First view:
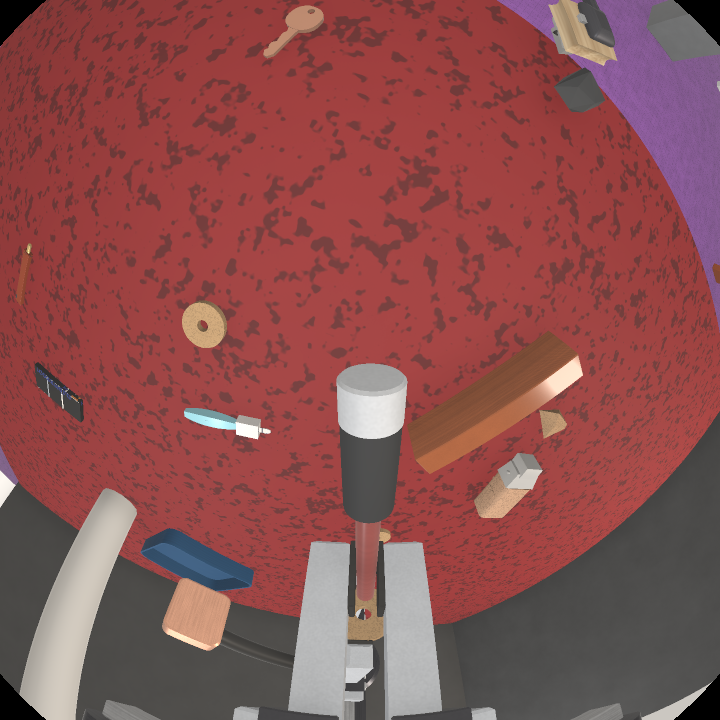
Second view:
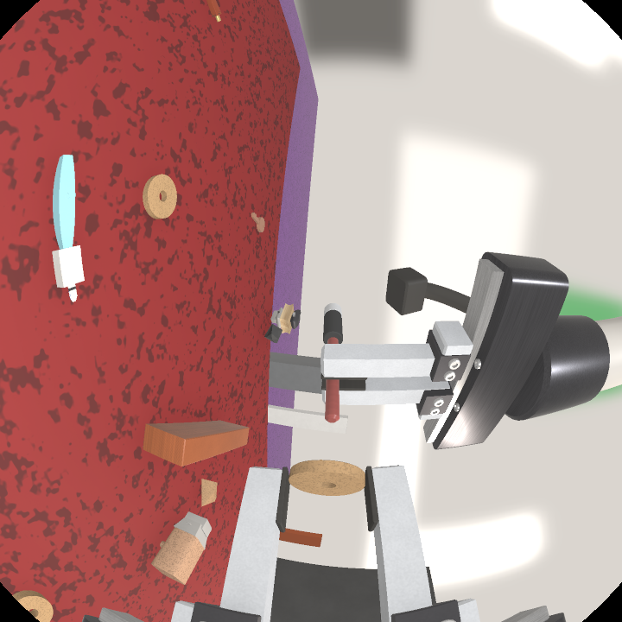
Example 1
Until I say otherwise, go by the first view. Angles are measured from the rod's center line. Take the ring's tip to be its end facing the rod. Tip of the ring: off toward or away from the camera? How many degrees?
Toward, 3°
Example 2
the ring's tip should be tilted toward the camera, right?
no
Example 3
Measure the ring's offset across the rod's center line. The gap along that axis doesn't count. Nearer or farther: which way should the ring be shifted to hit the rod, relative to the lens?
Nearer
